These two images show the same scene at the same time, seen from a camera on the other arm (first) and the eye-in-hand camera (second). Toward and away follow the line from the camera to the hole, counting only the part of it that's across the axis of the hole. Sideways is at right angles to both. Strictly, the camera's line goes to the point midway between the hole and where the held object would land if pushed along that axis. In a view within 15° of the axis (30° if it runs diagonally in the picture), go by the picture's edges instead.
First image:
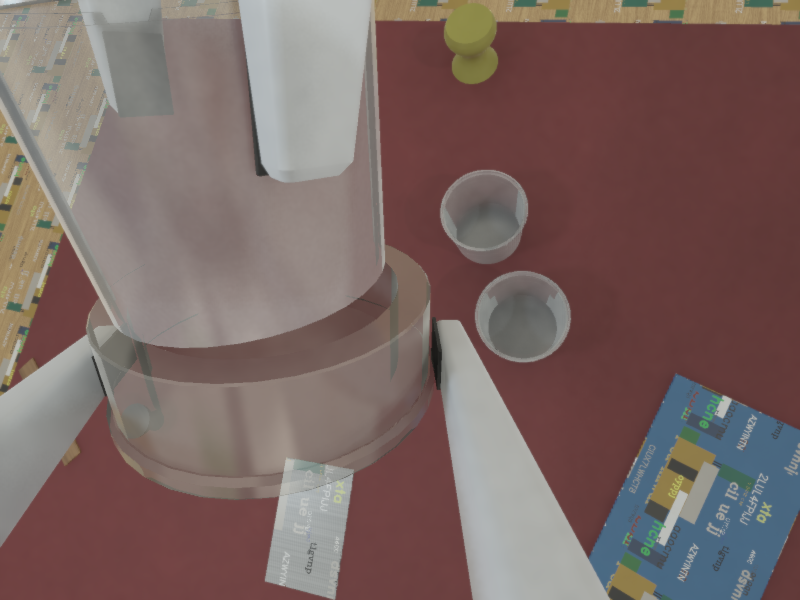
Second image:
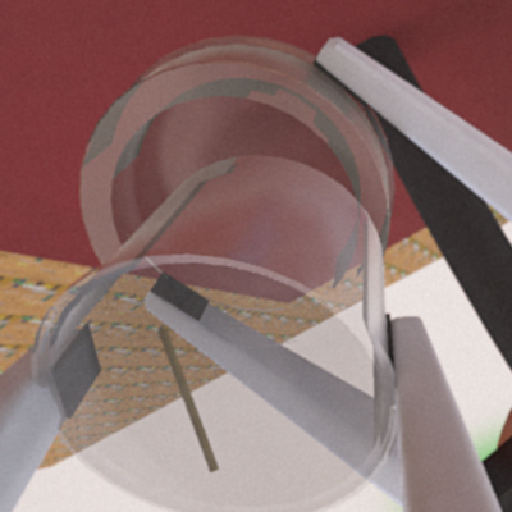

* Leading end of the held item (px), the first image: [254, 272]
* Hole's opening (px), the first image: [269, 285]
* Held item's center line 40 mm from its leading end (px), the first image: [192, 30]
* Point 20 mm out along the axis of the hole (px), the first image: [256, 192]
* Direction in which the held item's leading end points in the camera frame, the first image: [0.10, 0.88, 0.47]
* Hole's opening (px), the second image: [236, 221]
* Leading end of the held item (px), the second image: [270, 262]
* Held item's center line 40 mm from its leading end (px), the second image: [225, 389]
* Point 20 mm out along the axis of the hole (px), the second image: [216, 262]
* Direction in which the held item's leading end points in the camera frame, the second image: [0.05, -0.56, 0.83]
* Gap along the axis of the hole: 8 mm
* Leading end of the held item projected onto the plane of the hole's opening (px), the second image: [275, 247]
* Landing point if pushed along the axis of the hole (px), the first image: [259, 309]

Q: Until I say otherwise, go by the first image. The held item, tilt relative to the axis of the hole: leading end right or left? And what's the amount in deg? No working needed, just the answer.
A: Right, 5°

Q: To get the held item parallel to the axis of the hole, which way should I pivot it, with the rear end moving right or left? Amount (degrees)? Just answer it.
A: Right, 5°

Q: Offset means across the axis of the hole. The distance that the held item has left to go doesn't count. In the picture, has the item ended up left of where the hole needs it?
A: Yes

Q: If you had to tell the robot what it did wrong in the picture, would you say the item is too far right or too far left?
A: I'd say it's too far left.

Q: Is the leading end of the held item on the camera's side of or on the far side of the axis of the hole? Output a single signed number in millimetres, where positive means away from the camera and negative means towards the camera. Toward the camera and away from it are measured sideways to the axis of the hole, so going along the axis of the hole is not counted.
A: -10

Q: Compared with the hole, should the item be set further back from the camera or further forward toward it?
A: Further back
